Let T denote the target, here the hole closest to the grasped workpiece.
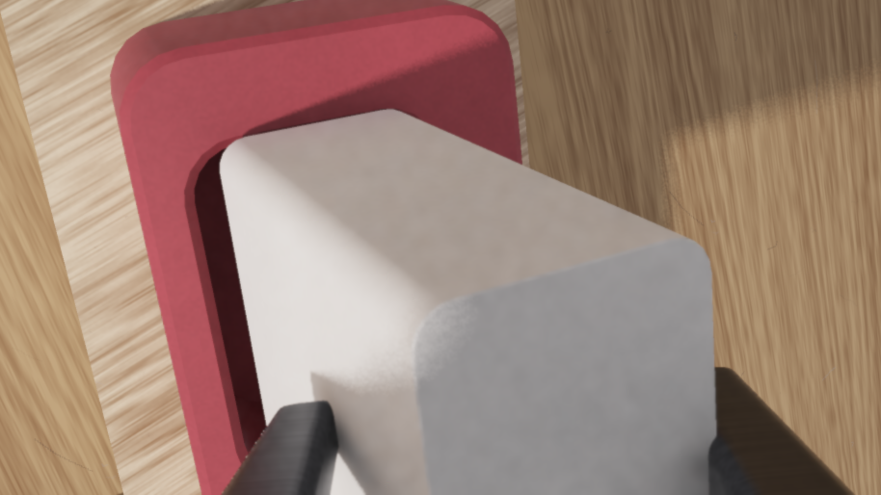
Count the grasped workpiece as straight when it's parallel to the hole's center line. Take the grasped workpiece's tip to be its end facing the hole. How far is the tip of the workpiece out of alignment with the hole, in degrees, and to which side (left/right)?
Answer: 4 degrees, left
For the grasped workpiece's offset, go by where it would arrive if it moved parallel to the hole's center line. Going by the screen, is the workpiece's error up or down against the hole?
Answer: The error is up on the screen.
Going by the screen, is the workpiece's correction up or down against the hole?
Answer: The correction is down on the screen.
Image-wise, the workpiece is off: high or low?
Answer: High
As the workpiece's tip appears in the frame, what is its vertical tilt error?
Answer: Tip tilted down
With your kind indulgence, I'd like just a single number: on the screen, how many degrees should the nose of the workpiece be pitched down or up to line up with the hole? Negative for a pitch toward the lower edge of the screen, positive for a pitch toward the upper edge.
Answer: +2°
